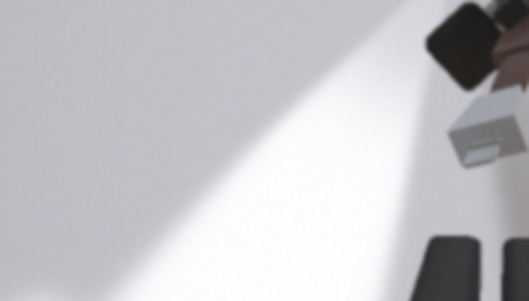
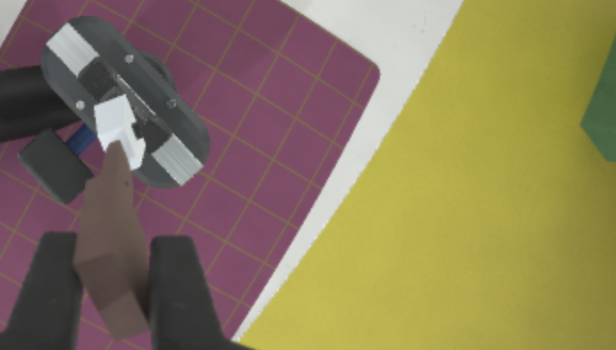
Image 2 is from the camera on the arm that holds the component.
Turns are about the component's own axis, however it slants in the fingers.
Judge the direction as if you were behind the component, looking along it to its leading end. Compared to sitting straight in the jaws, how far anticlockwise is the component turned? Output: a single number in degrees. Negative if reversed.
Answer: 23
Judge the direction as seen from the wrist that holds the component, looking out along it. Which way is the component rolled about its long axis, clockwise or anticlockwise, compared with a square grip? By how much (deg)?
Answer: Anticlockwise, 23°
